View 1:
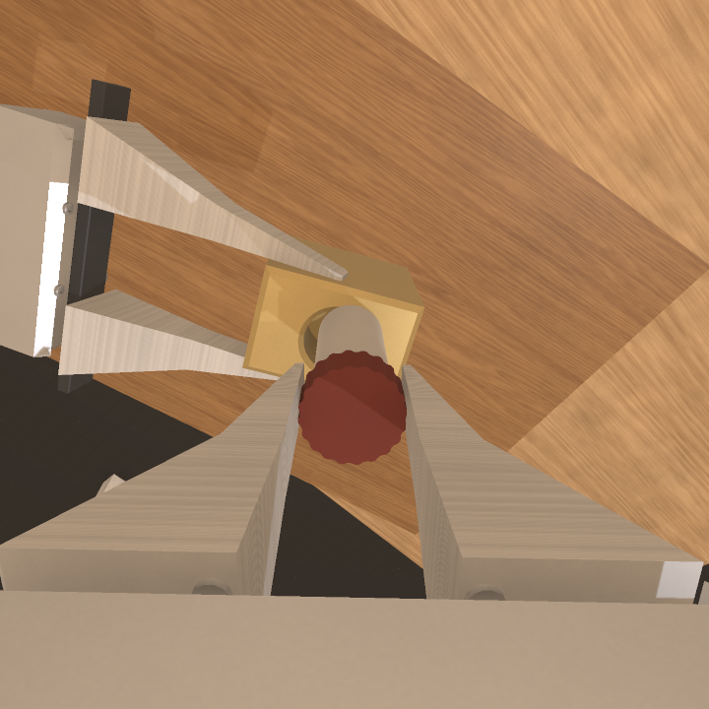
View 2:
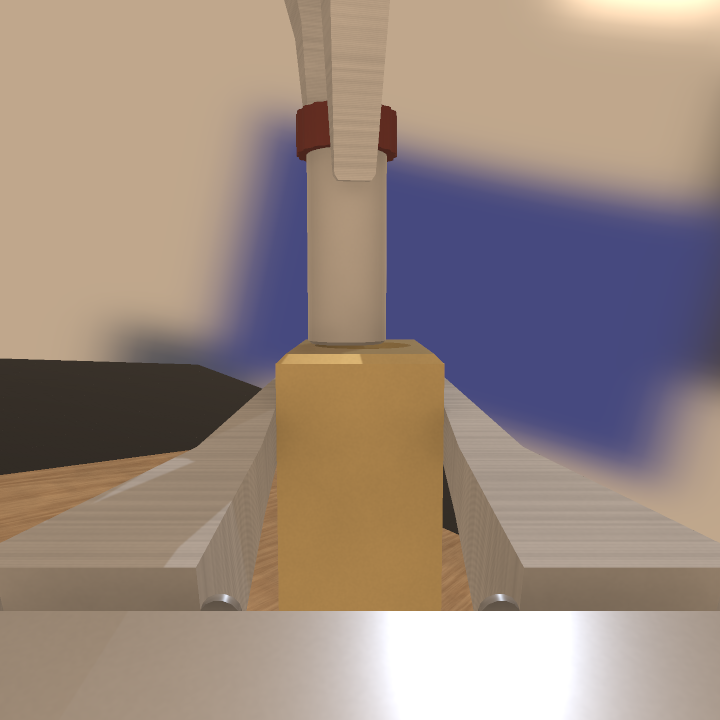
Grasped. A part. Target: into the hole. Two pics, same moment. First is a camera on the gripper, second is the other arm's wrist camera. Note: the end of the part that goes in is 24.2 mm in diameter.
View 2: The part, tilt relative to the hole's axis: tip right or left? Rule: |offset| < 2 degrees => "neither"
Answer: neither
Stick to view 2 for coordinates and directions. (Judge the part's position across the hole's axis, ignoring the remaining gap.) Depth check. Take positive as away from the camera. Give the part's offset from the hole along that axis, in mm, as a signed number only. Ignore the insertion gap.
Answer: +4.3
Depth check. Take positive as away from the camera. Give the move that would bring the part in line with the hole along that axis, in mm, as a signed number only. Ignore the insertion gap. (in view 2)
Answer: -4.3
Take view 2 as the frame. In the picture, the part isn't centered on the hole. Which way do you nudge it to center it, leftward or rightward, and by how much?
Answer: Rightward, 4.8 mm
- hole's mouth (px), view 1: (336, 343)
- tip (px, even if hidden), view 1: (350, 334)
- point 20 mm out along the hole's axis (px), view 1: (335, 362)
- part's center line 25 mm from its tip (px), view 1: (351, 358)
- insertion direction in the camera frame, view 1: [-0.02, -0.36, 0.93]
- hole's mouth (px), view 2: (362, 345)
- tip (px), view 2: (347, 343)
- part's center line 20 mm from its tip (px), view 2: (346, 278)
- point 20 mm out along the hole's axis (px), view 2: (362, 278)
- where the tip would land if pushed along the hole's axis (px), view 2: (347, 344)
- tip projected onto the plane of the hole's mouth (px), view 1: (350, 334)
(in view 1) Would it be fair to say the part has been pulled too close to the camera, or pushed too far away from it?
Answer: pulled
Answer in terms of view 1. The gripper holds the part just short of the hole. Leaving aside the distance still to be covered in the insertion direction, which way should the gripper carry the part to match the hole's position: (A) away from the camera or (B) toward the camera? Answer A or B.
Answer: A
